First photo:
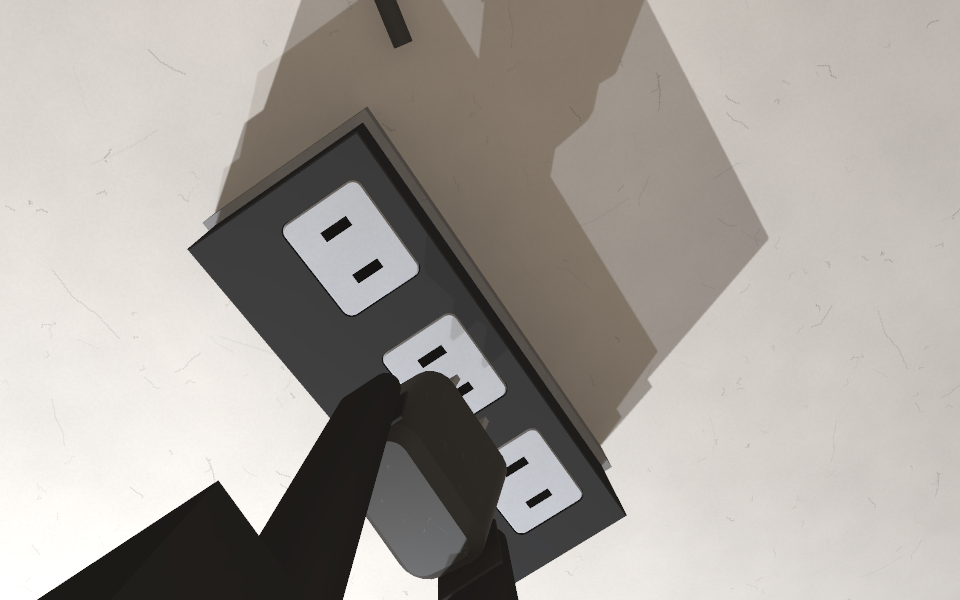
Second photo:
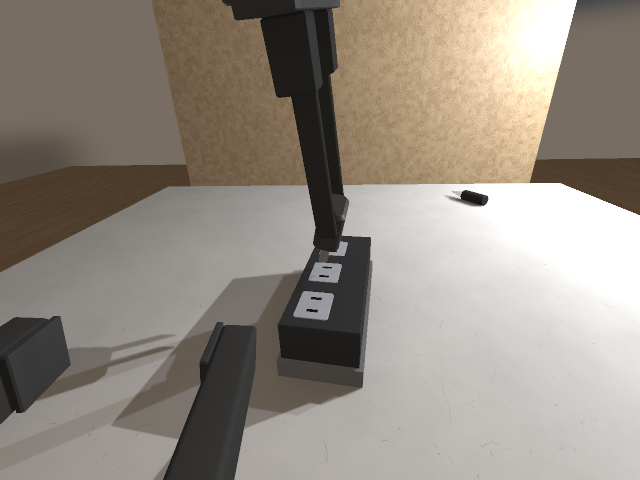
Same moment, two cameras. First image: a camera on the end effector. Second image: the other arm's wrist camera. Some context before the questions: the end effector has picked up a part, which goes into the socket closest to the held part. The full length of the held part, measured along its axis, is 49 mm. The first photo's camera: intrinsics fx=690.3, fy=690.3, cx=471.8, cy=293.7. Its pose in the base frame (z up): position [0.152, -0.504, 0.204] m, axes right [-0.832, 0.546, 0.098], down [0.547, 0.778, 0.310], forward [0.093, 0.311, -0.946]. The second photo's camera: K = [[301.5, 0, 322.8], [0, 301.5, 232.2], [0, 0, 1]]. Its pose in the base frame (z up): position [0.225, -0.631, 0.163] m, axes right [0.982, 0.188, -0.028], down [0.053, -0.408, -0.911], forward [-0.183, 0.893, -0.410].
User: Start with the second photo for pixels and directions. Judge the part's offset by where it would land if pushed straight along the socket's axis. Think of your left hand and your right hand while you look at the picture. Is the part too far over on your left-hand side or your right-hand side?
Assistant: It's too far over on the left-hand side.
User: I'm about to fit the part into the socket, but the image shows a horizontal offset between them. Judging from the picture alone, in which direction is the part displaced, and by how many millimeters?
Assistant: Left, 0.7 mm.
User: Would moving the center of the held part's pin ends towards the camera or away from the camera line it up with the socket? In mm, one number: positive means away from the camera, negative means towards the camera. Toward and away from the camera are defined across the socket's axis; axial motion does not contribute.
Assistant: -4.4
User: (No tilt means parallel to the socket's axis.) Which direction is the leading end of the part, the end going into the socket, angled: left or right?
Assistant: left
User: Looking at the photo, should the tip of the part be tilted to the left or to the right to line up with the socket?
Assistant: To the right.
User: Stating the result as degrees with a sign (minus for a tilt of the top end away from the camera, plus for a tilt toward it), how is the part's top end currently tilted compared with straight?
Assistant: +14.6°
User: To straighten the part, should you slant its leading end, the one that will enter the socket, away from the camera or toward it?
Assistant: toward
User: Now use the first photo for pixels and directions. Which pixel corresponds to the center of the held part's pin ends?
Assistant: x=463, y=403
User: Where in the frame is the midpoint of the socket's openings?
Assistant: x=445, y=374
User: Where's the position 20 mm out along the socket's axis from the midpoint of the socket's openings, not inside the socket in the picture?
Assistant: x=451, y=410
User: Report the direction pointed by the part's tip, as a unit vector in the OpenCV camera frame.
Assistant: [0.20, -0.25, 0.95]
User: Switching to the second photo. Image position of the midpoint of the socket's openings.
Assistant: x=325, y=271
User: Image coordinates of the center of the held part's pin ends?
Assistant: x=324, y=256
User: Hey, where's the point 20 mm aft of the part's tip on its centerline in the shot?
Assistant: x=328, y=236
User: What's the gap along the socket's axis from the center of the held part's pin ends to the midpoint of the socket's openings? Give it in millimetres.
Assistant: 11.2 mm
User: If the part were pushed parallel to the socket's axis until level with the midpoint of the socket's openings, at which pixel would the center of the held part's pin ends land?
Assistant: x=324, y=268
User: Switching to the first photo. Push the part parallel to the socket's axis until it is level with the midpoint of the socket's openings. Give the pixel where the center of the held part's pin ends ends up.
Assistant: x=459, y=383
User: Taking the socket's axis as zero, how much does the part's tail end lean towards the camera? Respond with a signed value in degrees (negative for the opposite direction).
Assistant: 6.0
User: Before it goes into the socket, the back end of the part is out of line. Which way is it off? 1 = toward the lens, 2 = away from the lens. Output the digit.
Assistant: 1
